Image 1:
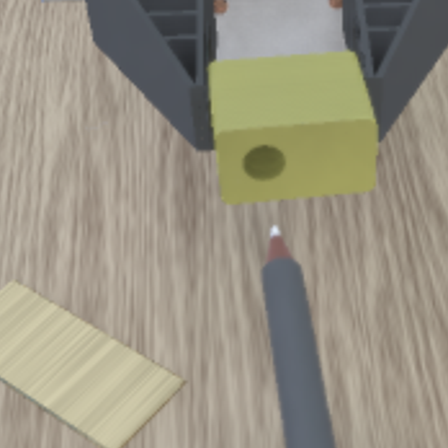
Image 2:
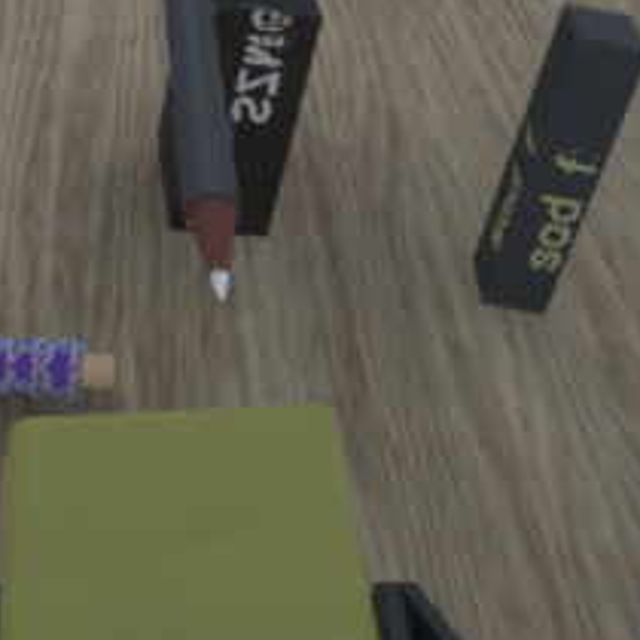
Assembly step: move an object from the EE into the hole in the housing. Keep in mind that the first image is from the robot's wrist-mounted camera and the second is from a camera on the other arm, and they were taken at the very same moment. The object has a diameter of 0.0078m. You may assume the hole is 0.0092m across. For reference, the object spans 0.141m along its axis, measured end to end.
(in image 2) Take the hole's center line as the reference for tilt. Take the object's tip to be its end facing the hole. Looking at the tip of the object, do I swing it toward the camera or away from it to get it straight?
Toward
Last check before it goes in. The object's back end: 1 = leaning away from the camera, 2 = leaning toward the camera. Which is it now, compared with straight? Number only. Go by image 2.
2
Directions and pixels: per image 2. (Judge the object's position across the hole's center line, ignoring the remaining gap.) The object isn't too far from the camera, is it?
No, it isn't.
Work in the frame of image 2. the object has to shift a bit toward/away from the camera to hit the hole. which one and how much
away, 1.4 mm
